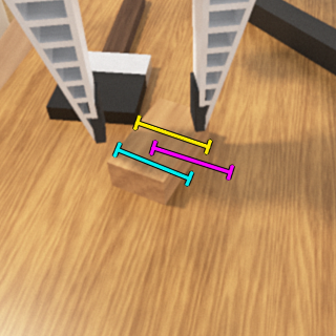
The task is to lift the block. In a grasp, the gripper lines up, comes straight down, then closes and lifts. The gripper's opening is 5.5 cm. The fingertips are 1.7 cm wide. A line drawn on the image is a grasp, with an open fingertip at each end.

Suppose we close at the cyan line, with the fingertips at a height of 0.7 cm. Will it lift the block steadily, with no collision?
Yes.
